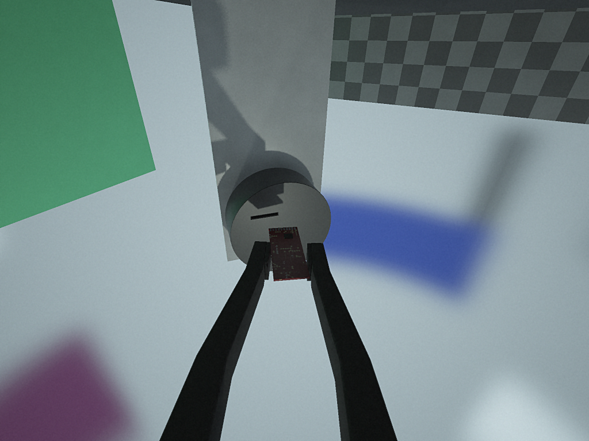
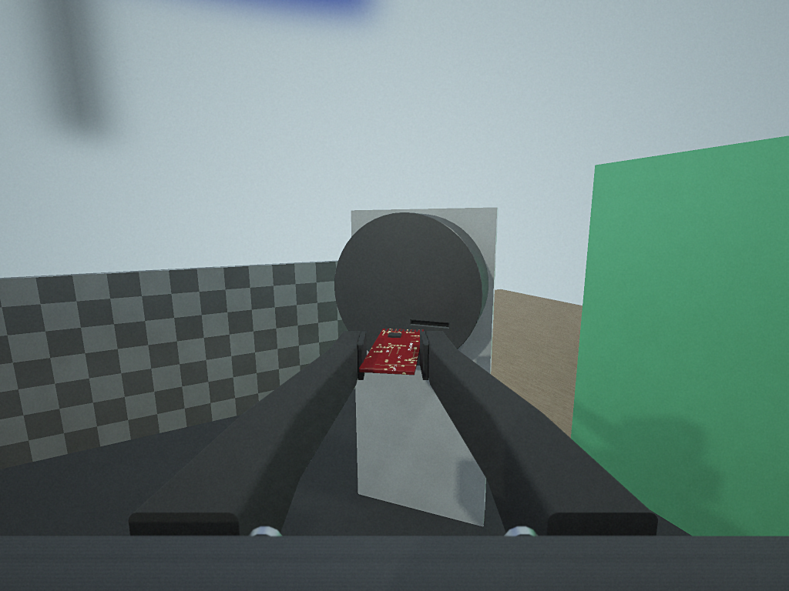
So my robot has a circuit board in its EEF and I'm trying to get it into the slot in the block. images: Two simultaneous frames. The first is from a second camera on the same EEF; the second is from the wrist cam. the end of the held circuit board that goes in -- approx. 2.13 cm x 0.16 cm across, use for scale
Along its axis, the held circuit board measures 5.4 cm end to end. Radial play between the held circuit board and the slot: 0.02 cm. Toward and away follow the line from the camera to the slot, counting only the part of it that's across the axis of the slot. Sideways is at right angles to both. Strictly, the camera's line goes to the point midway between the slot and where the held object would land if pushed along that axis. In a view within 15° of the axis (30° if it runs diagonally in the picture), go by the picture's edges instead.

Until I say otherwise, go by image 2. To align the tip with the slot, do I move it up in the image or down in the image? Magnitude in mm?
down, 0.7 mm
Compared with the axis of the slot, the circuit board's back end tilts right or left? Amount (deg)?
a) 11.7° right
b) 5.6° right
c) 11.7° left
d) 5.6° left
a
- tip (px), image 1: (282, 228)
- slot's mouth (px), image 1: (264, 215)
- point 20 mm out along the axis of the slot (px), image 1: (271, 229)
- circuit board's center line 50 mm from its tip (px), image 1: (290, 273)
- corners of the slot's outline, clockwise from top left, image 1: (251, 216), (278, 212), (278, 214), (251, 219)
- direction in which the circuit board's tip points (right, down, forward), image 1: [-0.13, -0.51, 0.85]
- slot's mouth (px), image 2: (429, 323)
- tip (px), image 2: (403, 330)
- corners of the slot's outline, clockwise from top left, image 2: (410, 320), (448, 323), (448, 327), (410, 324)
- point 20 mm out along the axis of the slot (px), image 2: (419, 333)
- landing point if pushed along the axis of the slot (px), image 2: (414, 321)
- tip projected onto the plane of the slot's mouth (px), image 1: (275, 215)
